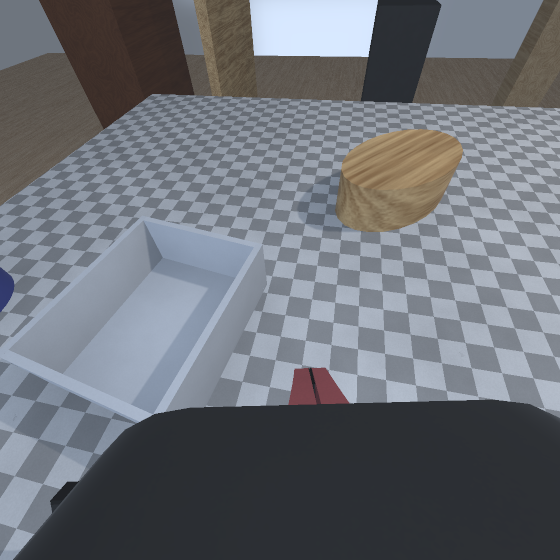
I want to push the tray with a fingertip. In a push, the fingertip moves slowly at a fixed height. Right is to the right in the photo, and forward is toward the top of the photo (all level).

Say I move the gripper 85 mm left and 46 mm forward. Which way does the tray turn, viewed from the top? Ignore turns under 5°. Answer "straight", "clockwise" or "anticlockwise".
straight

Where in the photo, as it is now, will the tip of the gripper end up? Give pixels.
(149, 297)

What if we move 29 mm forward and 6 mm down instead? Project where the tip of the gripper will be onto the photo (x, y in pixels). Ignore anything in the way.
(305, 328)

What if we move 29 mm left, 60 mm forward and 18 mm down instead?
(255, 293)

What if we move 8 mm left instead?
(292, 378)

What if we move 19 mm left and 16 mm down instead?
(269, 390)

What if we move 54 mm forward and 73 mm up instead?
(310, 155)
